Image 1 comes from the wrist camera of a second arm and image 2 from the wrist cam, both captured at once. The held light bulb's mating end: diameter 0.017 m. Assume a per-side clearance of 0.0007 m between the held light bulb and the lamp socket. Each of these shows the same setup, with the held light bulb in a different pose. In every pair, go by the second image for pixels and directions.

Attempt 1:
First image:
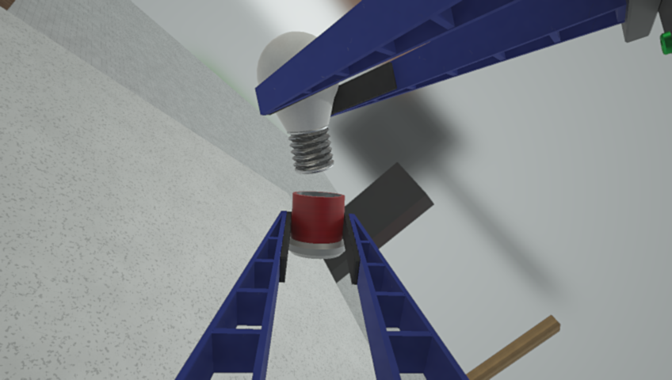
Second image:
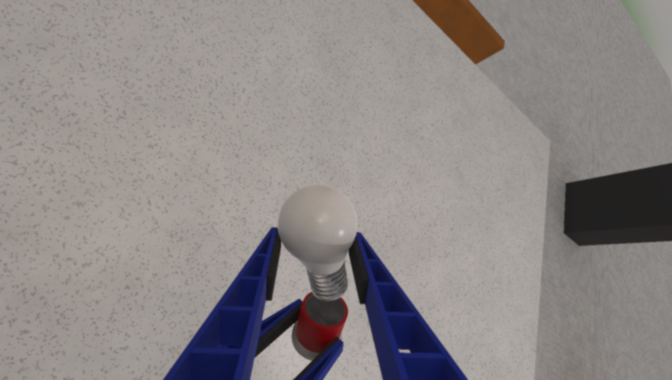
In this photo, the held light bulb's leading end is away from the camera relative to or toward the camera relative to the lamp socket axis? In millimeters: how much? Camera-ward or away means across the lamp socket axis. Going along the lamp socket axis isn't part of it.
Away, 3 mm
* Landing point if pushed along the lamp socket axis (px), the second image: (325, 302)

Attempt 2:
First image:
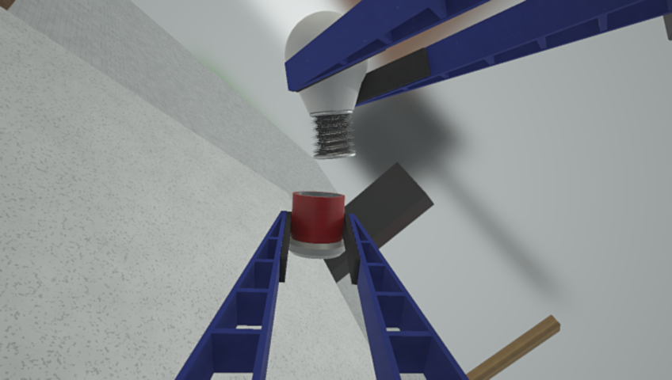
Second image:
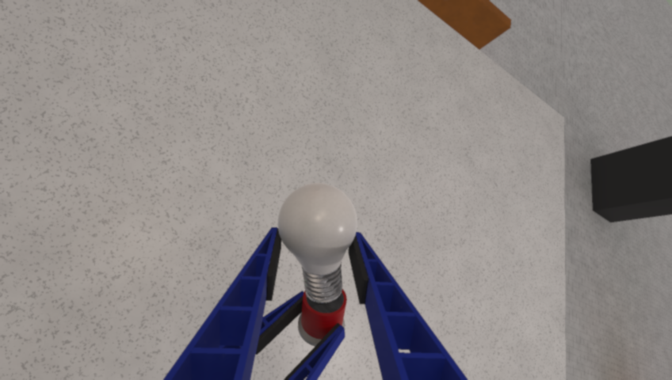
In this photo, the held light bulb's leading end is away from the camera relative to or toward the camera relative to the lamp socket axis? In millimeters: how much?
Toward, 9 mm
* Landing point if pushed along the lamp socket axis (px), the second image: (320, 311)

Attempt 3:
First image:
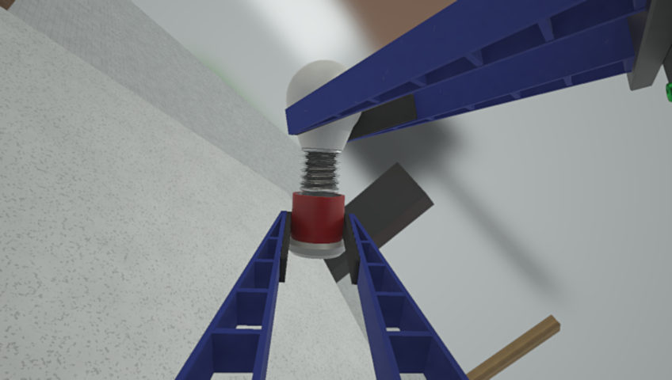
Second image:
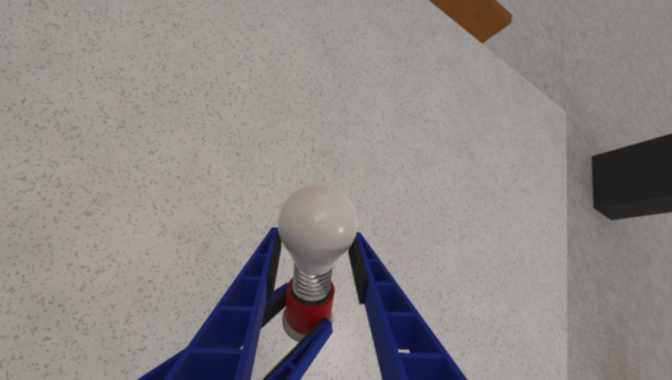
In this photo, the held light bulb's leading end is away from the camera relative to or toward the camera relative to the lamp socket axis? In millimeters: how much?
0 mm
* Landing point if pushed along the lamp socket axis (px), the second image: (310, 288)
